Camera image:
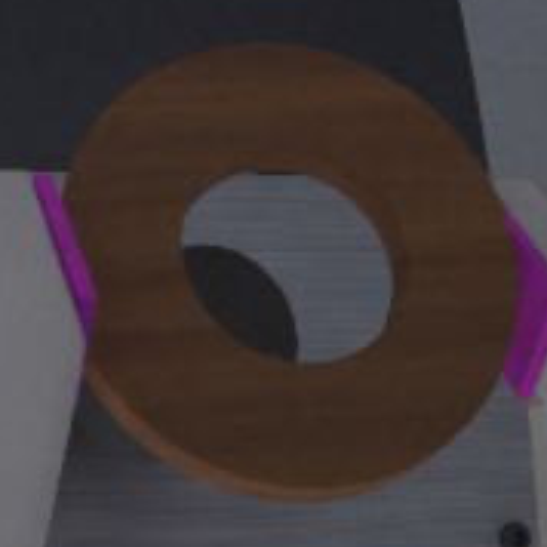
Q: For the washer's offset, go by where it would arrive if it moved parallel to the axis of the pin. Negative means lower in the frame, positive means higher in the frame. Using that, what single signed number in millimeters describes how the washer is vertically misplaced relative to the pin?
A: +1.5 mm
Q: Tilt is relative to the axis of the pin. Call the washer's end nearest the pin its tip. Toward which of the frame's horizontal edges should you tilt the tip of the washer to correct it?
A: Toward the top edge
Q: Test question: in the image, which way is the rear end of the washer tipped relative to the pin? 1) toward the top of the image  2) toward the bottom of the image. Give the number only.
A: 1
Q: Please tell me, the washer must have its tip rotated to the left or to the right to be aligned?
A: To the left.
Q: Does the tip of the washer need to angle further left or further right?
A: Further left
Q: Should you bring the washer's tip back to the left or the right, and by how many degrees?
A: The left, 7°
